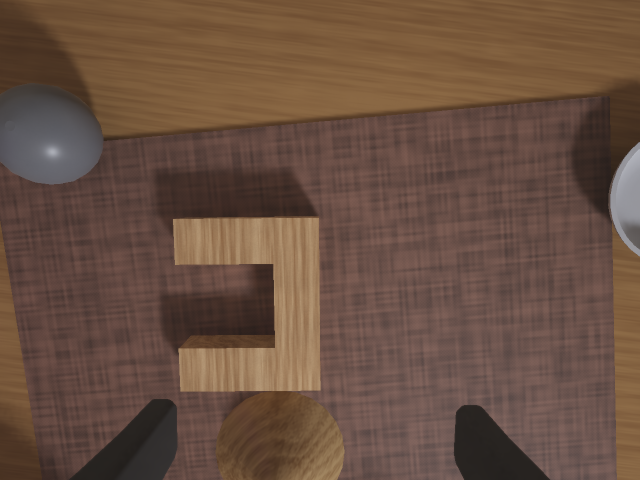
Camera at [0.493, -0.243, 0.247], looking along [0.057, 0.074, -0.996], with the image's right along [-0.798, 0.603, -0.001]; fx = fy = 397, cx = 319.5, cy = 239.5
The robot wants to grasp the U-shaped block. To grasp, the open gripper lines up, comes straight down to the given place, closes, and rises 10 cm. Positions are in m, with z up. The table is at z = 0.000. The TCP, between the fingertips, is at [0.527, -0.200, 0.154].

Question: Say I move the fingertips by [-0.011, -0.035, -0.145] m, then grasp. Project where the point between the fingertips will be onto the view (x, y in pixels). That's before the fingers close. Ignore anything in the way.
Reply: [298, 238]

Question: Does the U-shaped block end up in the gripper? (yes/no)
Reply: no
